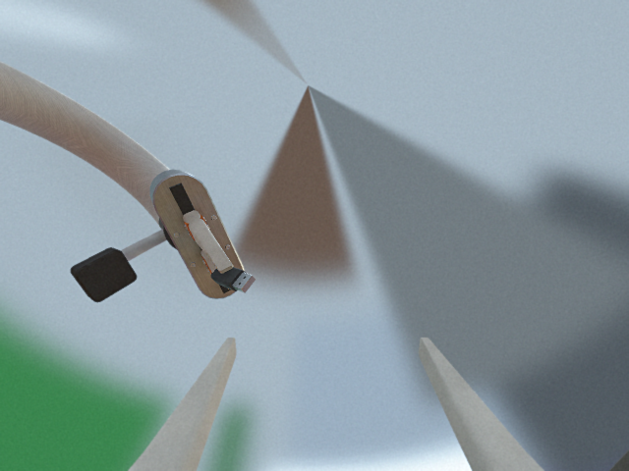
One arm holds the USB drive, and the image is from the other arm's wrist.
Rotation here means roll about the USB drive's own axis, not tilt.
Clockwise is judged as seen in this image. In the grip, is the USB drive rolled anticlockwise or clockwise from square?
Anticlockwise
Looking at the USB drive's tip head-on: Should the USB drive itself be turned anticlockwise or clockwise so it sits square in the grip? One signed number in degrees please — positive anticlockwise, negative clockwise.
-17
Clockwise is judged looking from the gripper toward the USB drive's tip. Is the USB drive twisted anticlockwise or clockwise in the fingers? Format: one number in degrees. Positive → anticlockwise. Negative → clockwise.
-17
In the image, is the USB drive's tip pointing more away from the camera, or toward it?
Toward
